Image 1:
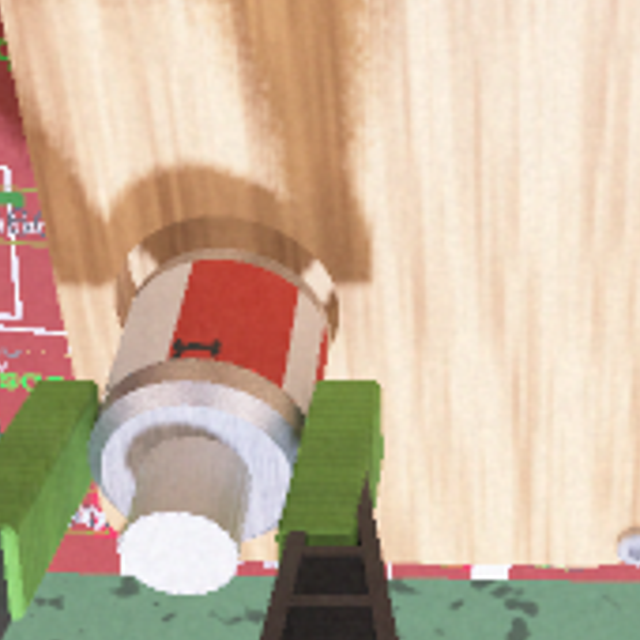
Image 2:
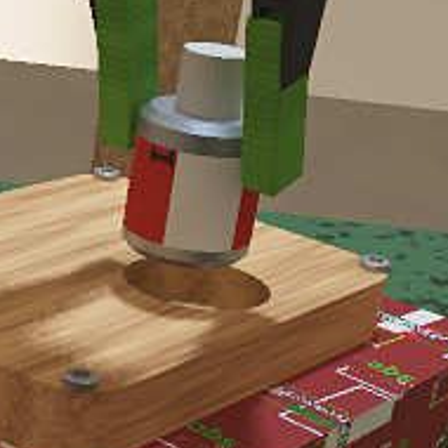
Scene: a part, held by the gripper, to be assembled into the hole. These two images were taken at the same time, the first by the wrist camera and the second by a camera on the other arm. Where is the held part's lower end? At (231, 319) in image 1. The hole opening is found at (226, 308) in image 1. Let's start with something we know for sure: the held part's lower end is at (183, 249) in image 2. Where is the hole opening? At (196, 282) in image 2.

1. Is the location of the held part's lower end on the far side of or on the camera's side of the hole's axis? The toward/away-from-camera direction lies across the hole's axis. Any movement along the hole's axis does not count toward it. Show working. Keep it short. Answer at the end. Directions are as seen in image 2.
Image 2: leading end at (183, 249), hole at (196, 282)
Image 1: leading end at (231, 319), hole at (226, 308)
Let g be the gap along the axis, d the offset away from image 2's camera, and s the offset to the right in image 2
s ≈ -4.0 mm
In image 2 it looks 6.3 mm out along the axis: 0.95 g + 0.32 d = 6.3
In image 1 it looks 1.0 mm across the axis (right is positive): 0.73 d - 0.68 s = 1.0
Solving: g = 7.4 mm, d = -2.4 mm
=> camera's side
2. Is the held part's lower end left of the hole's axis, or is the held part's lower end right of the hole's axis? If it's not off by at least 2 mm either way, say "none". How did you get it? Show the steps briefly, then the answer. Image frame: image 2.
Leading end at (183, 249), hole at (196, 282)
Gap along the axis ≈ 7.5 mm
Pushed straight in, it lands at (177, 283)
Its miss has a component of 18.7 px left
Scale that way ≈ 4.68 px/mm
Offset = 18.7 / 4.68 = 4.0 mm
=> left
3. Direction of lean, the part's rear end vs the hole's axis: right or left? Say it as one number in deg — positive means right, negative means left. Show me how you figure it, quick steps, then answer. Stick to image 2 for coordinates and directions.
Leading end at (183, 249)
30 mm back along its center line: (207, 109)
If it were straight, that would be at (207, 109)
The difference has a component of 0.0 px left
At about 4.95 px/mm, that's 0.0 / 4.95 = 0.0 mm
Its rear end leans asin(0.0 / 30) = 0° that way
=> 0
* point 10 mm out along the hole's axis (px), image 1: (216, 354)
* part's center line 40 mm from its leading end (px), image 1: (182, 541)
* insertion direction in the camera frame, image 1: [0.06, -0.54, 0.84]
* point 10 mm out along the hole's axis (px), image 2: (204, 238)
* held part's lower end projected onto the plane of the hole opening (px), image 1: (239, 286)
